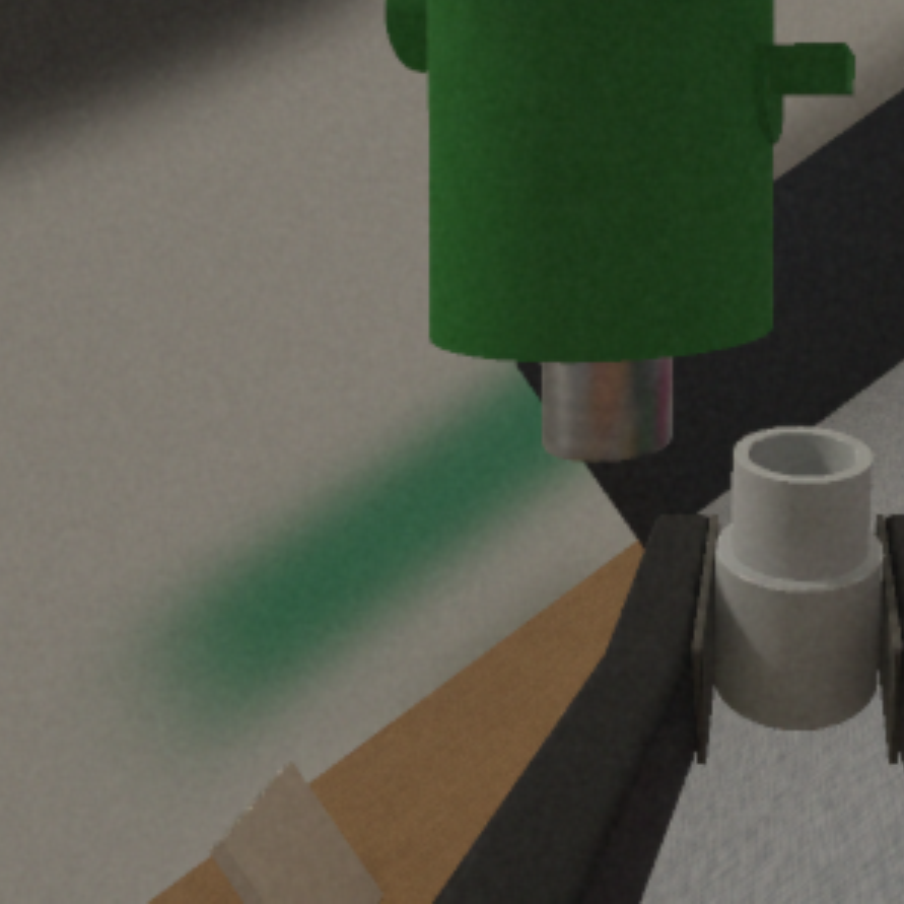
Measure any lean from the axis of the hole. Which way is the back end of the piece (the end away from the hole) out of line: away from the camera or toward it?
Away from the camera

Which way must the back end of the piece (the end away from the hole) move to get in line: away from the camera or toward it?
Toward it

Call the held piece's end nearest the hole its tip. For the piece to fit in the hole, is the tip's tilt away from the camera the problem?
No

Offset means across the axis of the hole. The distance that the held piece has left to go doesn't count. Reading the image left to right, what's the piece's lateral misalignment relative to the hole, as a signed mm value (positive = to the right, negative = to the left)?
-16.9 mm

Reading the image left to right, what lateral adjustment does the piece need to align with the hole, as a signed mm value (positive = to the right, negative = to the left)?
+16.9 mm

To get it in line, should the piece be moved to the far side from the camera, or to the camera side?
To the far side from the camera, 22.0 mm.

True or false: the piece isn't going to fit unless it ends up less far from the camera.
False
